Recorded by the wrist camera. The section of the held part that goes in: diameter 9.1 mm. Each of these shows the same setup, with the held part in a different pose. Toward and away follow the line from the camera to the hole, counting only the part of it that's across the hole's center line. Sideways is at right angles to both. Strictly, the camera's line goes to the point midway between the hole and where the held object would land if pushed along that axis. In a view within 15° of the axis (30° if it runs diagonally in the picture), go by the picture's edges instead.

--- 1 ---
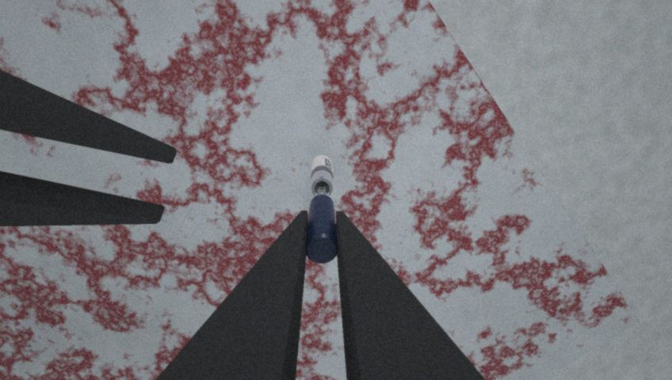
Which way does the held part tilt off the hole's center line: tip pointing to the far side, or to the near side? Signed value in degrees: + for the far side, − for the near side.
0
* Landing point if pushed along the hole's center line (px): (322, 188)
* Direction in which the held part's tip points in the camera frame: [-0.04, -0.29, 0.95]

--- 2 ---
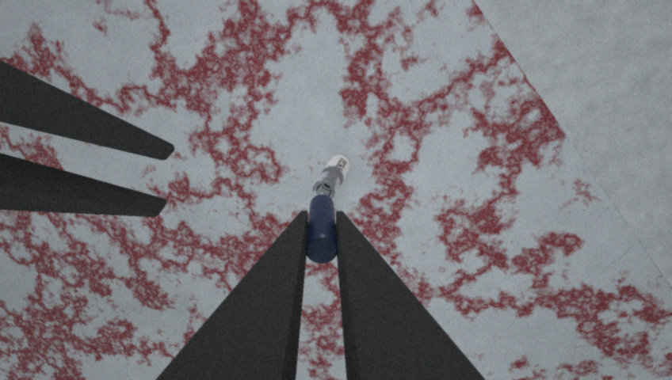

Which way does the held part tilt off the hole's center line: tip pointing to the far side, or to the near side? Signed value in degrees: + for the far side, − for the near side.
6
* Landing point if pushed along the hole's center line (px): (322, 193)
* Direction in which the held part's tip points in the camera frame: [-0.04, -0.29, 0.95]

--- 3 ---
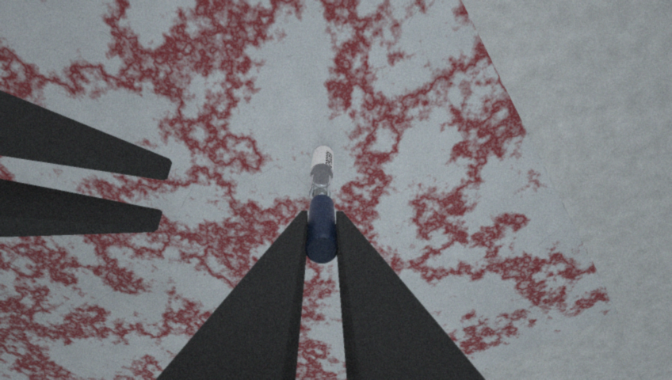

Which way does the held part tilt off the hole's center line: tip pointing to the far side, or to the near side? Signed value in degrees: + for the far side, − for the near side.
10
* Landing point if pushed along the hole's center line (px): (322, 188)
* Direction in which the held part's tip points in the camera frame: [-0.04, -0.29, 0.95]

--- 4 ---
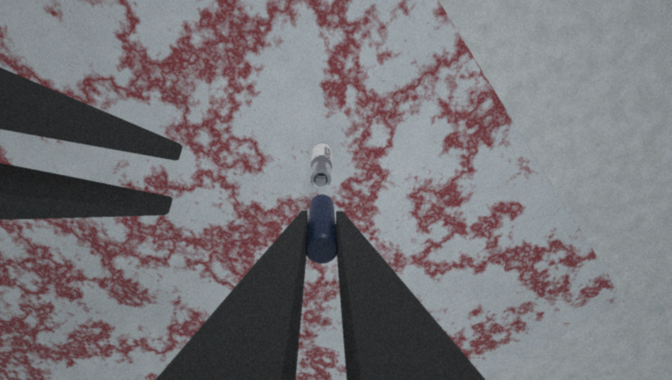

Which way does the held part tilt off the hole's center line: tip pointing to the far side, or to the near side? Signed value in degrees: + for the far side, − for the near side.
5
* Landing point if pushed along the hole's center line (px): (322, 181)
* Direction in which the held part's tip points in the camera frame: [-0.04, -0.29, 0.95]

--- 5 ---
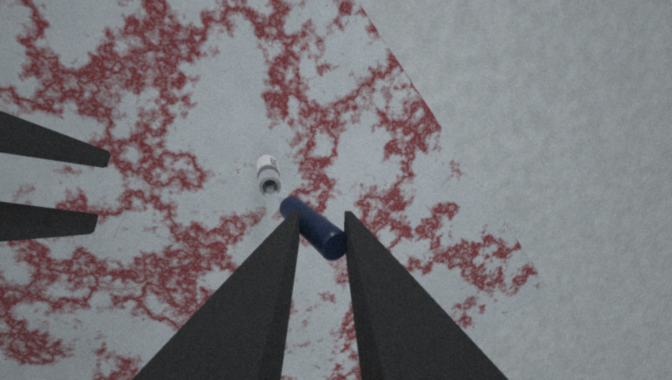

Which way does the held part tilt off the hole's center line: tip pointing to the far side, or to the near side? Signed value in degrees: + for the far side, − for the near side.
-2
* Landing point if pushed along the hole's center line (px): (276, 187)
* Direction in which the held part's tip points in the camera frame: [-0.48, -0.26, 0.84]

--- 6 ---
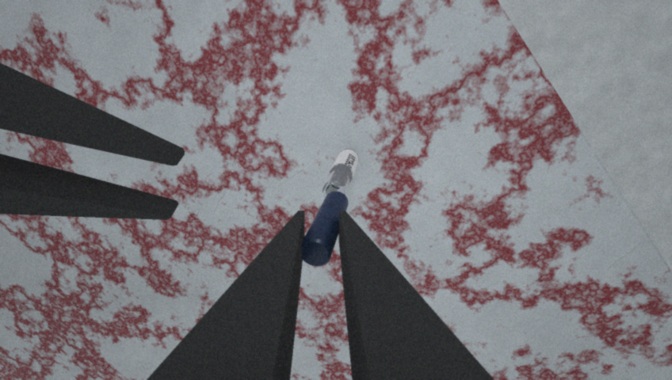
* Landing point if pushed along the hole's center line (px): (342, 187)
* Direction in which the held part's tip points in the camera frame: [0.17, -0.37, 0.91]

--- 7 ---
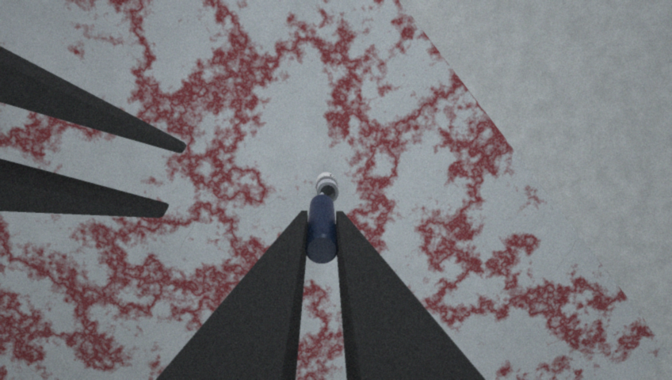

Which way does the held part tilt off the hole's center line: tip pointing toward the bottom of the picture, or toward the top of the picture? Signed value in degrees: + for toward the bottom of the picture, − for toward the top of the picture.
-10
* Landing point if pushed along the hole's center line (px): (321, 191)
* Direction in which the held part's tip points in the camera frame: [-0.04, -0.29, 0.95]

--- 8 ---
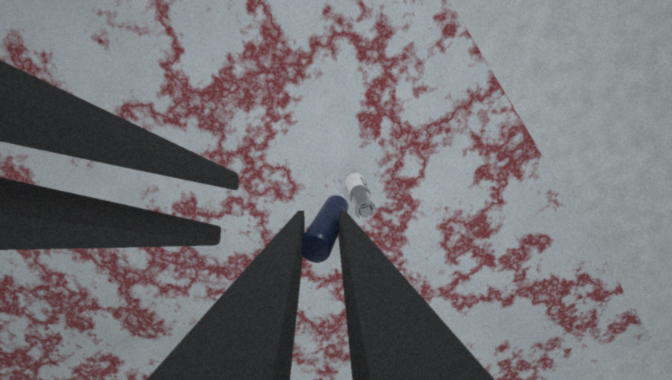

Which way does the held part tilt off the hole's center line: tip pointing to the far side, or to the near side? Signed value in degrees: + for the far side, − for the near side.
4
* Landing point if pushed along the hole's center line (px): (341, 188)
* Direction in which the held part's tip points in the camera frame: [0.17, -0.28, 0.95]
